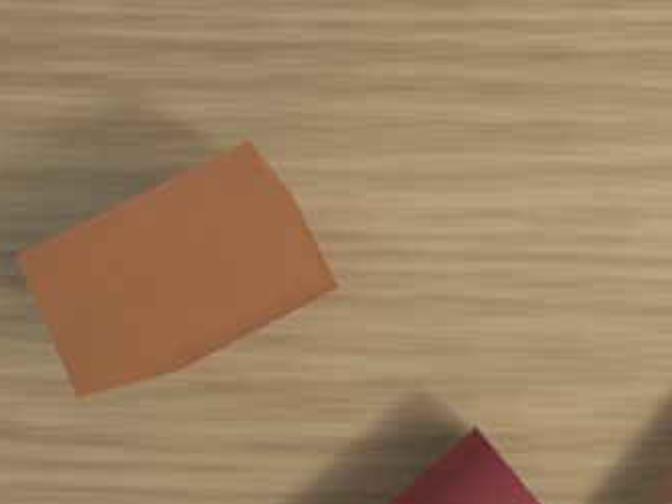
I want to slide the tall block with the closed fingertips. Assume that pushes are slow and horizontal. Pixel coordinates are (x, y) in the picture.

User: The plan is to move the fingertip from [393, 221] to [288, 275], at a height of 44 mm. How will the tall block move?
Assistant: It slides, and turns clockwise by about 15° (seen from above).
